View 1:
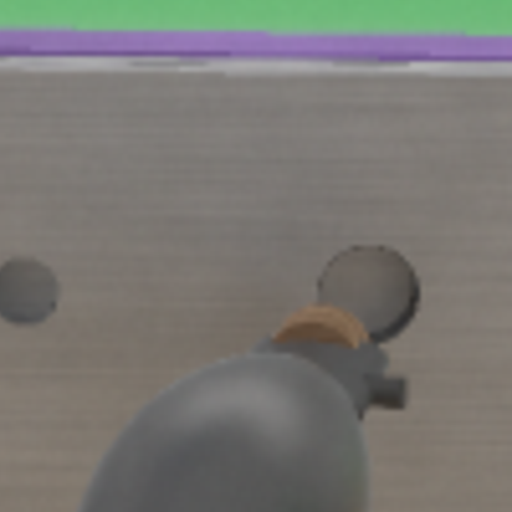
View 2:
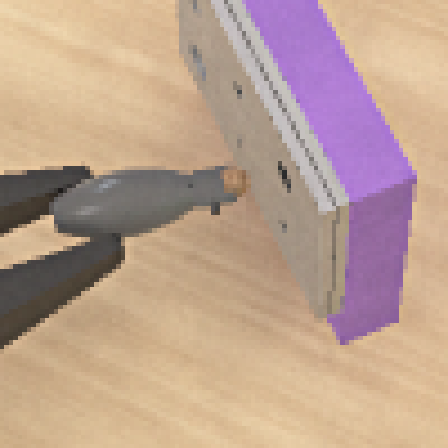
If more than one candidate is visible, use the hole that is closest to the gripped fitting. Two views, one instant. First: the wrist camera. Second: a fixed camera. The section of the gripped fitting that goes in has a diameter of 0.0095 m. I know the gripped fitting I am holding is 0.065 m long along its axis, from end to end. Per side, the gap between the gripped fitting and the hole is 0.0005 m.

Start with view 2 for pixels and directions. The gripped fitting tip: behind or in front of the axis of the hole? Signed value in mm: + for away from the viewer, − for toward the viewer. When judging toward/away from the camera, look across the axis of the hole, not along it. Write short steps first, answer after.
View 2: tip at (249, 179), hole at (284, 176)
View 1: tip at (330, 338), hole at (367, 295)
Let g be the gap along the axis, d the offset away from view 2's camera, and s the offset downward in view 2
s ≈ -3.3 mm
In view 2 it looks 10.8 mm out along the axis: 0.98 g + 0.2 d = 10.8
In view 1 it looks -5.0 mm across the axis (right is positive): -0.77 d + 0.64 s = -5.0
Solving: g = 10.3 mm, d = 3.8 mm
Answer: 3.8
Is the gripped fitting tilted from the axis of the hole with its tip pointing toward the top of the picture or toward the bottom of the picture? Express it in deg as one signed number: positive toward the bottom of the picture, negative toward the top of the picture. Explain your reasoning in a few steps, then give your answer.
Tip at (249, 179)
50 mm back along its center line: (99, 208)
If it were straight, that would be at (107, 237)
The difference has a component of 30.3 px toward the top of the picture
At about 3.12 px/mm, that's 30.3 / 3.12 = 9.7 mm
Its rear end leans asin(9.7 / 50) = 11° that way, so its tip points toward the bottom of the picture
Answer: 11
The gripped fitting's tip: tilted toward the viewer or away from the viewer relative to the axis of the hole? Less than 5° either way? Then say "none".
Toward
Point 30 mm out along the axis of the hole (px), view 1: (400, 371)
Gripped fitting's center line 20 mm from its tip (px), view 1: (285, 416)
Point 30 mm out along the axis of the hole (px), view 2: (199, 211)
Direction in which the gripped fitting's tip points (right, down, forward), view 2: [0.98, -0.20, -0.06]
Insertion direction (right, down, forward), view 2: [0.92, -0.34, 0.20]
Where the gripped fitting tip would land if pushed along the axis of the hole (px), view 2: (278, 168)
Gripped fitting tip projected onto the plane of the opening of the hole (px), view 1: (322, 314)
